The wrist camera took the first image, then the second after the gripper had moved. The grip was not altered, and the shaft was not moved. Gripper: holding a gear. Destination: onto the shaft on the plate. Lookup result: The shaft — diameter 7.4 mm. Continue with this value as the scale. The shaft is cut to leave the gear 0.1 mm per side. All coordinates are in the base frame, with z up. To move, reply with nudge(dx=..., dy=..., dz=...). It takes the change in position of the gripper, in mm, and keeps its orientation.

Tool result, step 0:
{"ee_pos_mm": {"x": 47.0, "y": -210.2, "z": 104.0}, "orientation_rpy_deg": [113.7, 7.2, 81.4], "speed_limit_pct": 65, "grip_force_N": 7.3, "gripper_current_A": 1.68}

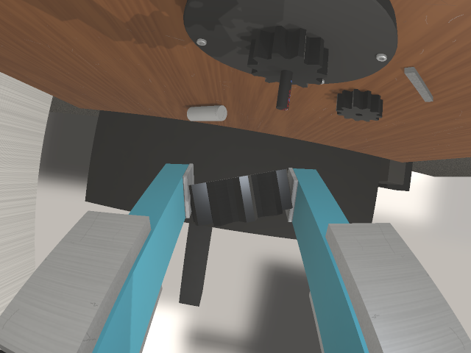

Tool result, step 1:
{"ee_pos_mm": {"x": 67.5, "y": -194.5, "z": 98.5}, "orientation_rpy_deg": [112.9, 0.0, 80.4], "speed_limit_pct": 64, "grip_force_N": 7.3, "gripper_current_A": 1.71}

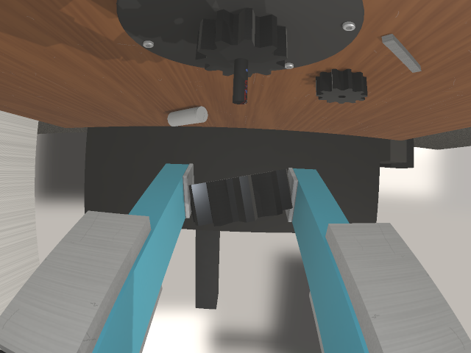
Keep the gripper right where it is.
nudge(dx=0.0, dy=0.0, dz=0.0)
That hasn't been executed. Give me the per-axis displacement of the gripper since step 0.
{"x": 20.5, "y": 15.7, "z": -5.5}
